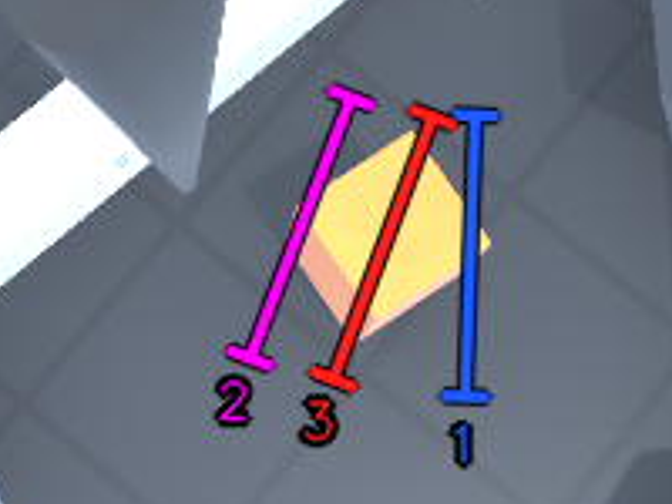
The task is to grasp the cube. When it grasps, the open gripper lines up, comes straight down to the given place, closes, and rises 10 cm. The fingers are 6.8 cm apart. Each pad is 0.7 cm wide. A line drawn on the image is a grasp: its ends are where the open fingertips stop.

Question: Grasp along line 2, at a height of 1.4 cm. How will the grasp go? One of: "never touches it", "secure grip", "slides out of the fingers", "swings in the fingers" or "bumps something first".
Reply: slides out of the fingers
